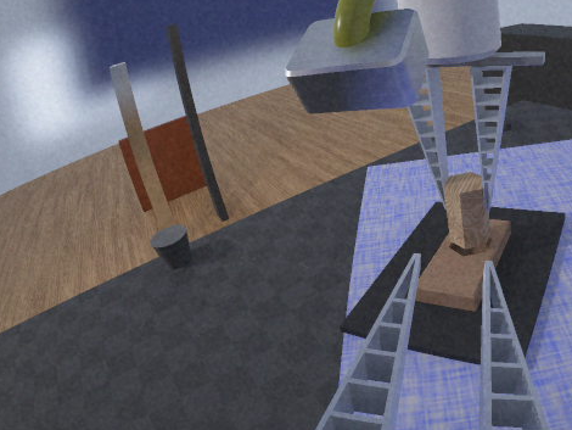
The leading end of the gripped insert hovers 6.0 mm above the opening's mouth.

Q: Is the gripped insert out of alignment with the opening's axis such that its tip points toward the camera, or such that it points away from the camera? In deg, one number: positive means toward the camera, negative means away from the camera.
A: -2
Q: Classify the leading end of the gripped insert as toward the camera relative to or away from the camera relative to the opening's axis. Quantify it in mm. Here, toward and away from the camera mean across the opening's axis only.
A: away, 0.1 mm
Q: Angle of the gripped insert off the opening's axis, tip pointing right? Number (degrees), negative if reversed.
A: -1
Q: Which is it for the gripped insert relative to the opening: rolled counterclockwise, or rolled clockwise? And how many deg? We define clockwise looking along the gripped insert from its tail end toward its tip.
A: counterclockwise, 4°
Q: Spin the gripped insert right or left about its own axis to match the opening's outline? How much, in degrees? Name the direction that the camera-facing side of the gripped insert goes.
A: left, 4°
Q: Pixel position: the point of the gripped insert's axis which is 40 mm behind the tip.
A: [466, 192]
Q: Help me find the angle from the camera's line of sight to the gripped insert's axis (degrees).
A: 54°
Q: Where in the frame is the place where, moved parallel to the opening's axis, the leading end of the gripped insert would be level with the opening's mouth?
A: [471, 243]
